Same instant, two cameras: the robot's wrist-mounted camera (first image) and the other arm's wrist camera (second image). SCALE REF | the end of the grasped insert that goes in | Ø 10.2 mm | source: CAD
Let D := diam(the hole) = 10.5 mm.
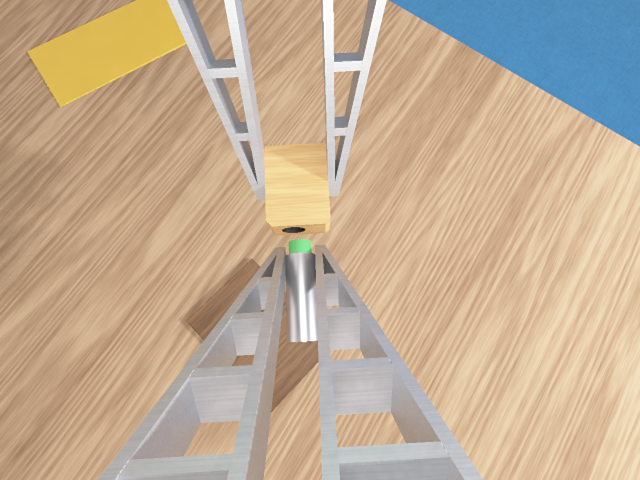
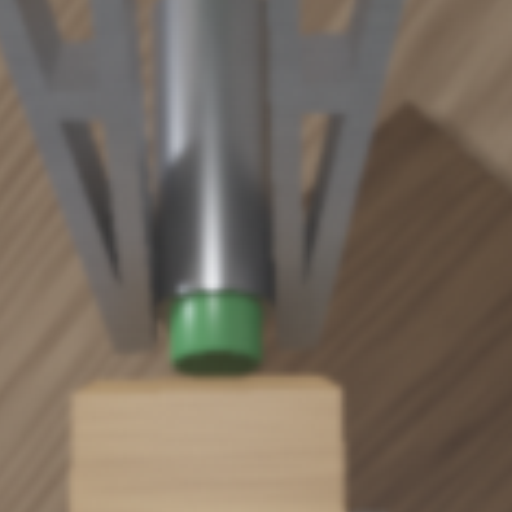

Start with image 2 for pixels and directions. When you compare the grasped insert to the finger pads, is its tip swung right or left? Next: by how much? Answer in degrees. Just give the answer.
0°
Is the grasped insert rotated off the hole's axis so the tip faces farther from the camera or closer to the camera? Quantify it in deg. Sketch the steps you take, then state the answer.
Tip at (216, 365)
30 mm back along its center line: (213, 115)
If it were straight, that would be at (213, 115)
The difference has a component of 0.0 px closer to the camera
At about 4.29 px/mm, that's 0.0 / 4.29 = 0.0 mm
Its rear end leans asin(0.0 / 30) = 0° that way
Answer: 0°
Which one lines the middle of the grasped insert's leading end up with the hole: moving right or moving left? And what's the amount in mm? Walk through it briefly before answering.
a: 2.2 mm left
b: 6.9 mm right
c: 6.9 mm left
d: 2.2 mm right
Tip at (216, 365), hole at (237, 401)
Gap along the axis ≈ 4.9 mm
Pushed straight in, it lands at (216, 408)
Its miss has a component of 20.5 px left
Scale that way ≈ 9.3 px/mm
Offset = 20.5 / 9.3 = 2.2 mm
Answer: d
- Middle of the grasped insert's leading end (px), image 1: (299, 241)
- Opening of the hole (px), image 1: (293, 230)
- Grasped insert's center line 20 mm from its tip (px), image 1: (301, 286)
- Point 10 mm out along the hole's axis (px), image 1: (294, 252)
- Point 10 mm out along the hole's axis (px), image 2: (235, 313)
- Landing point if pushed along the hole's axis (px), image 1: (299, 231)
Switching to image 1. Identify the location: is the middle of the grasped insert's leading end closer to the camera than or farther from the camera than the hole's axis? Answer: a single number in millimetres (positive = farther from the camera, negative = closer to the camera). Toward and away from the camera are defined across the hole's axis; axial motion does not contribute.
2.1
